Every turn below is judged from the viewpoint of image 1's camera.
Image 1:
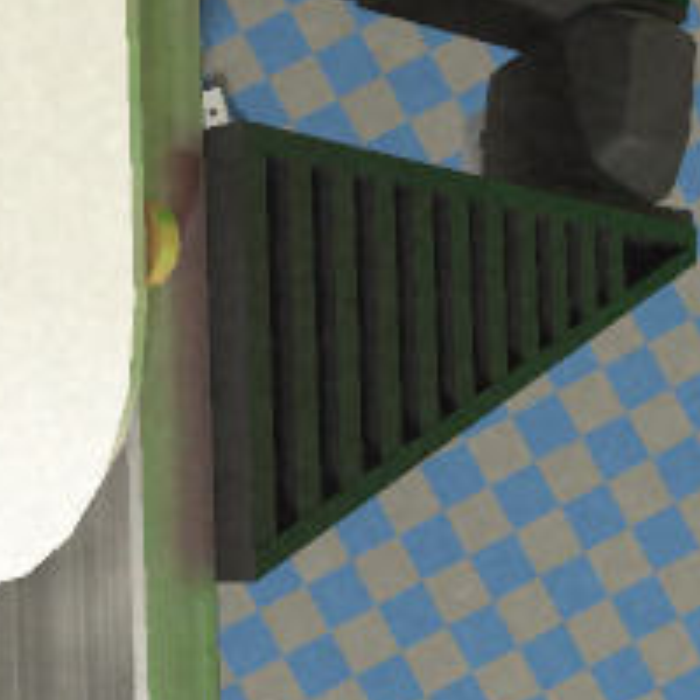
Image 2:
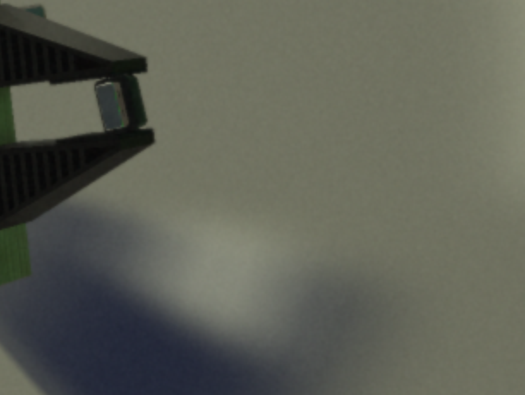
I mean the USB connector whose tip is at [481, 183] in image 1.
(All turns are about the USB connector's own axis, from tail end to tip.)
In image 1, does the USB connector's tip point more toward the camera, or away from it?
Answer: Away
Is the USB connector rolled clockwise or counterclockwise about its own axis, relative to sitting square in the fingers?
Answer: Clockwise
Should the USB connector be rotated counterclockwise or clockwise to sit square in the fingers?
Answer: Counterclockwise
